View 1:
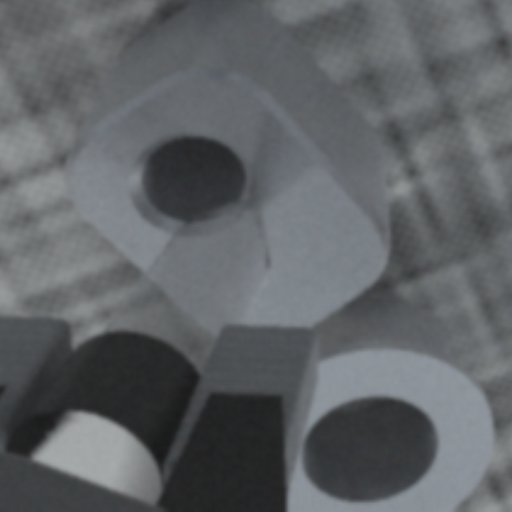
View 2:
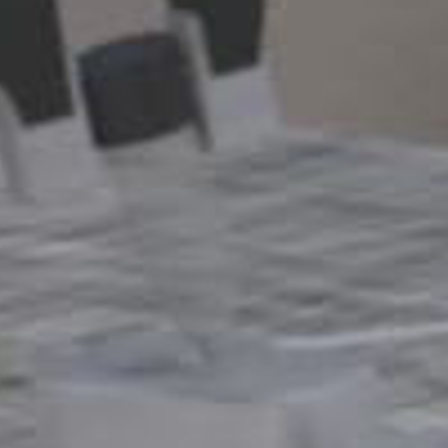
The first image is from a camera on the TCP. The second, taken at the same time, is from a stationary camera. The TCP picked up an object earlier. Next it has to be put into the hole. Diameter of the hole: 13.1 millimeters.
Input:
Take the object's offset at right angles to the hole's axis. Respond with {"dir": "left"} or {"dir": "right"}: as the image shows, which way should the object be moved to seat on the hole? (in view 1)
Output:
{"dir": "left"}

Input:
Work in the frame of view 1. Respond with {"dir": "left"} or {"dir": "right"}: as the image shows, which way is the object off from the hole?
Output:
{"dir": "right"}

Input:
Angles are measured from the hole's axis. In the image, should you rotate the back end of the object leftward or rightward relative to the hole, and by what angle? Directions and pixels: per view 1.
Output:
Rightward, 15°

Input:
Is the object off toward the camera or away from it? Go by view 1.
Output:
away
